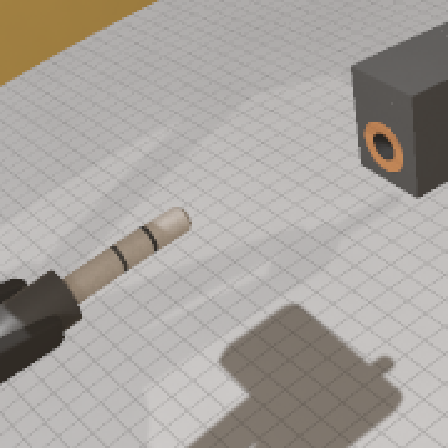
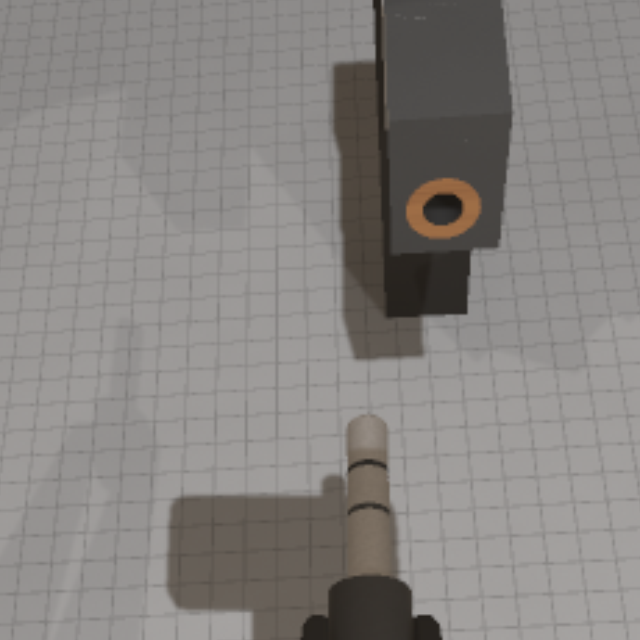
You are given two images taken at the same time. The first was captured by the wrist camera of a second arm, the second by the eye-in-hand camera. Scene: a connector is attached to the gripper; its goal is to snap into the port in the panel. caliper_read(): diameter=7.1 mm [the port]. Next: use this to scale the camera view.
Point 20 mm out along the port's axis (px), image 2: (448, 300)
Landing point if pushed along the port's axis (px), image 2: (363, 214)
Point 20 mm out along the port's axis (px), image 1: (311, 187)
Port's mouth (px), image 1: (383, 146)
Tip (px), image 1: (185, 216)
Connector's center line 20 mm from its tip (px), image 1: (106, 267)
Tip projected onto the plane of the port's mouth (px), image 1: (344, 125)
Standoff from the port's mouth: 0.043 m
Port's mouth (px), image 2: (443, 209)
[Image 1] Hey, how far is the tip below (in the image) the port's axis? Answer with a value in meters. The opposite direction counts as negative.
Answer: -0.009
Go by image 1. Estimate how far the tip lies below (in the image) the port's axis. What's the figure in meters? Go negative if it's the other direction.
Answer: -0.009
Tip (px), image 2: (367, 422)
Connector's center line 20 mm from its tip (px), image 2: (368, 534)
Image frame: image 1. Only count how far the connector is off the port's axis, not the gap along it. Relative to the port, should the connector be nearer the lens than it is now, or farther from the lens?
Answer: Nearer
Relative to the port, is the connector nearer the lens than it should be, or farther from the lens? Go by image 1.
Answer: Farther
